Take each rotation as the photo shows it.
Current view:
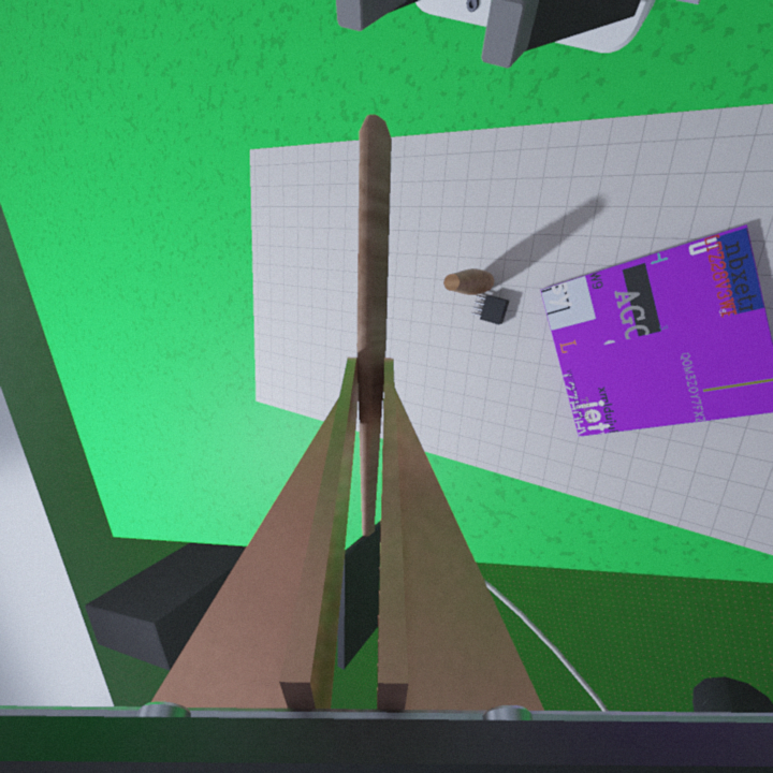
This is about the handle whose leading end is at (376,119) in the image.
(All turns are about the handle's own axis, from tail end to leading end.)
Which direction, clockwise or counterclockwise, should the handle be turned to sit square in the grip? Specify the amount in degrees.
30.2° clockwise
